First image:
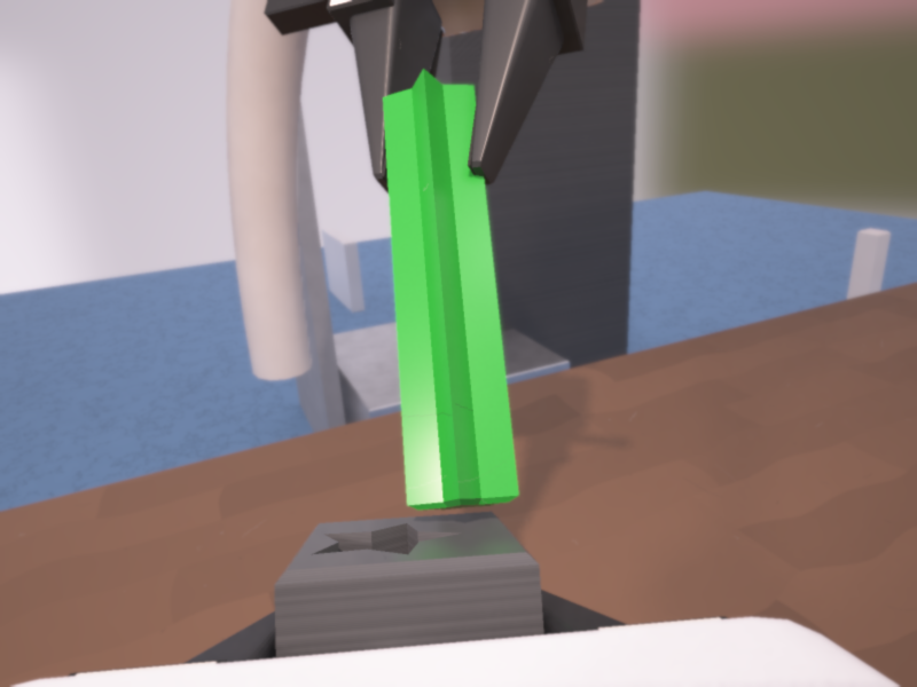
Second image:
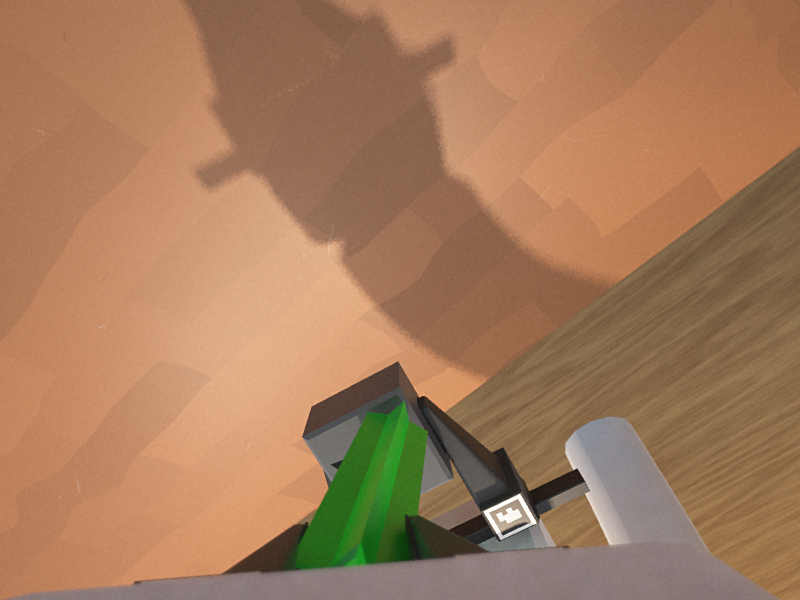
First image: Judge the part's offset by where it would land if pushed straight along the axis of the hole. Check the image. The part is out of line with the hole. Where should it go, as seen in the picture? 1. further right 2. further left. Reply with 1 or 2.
2
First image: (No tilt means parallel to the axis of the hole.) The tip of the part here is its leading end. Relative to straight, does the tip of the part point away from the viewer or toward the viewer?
toward
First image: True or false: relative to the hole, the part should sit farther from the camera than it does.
False
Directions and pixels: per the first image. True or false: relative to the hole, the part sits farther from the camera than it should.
True
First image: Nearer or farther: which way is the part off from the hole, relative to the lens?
Farther
